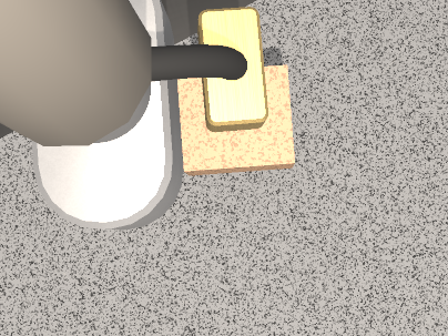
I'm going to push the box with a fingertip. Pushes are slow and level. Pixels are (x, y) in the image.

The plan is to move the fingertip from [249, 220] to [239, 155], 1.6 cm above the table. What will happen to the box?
It slides along with almost no turn.
